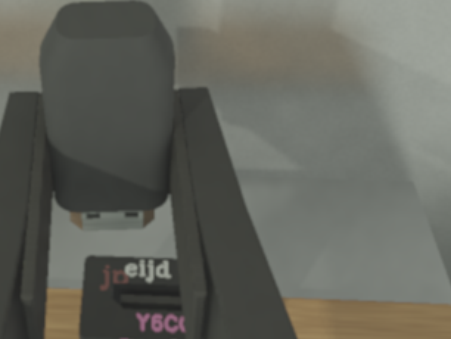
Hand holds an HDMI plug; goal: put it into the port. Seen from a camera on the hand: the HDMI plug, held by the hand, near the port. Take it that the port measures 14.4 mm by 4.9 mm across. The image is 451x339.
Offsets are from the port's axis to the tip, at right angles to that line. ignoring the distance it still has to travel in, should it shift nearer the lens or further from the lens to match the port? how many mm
nearer the lens, 3.3 mm
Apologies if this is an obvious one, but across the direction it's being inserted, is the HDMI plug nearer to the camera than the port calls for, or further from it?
further
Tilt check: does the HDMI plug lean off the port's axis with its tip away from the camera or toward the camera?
Away
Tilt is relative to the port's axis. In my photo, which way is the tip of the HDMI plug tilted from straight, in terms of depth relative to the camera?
Away from the camera
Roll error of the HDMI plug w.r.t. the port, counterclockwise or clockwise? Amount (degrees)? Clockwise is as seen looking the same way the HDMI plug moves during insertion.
4° counterclockwise
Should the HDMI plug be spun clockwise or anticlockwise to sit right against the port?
clockwise
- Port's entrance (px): (152, 296)
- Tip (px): (112, 218)
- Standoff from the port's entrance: 17.6 mm
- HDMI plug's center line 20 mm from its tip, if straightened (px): (110, 136)
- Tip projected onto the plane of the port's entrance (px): (114, 279)
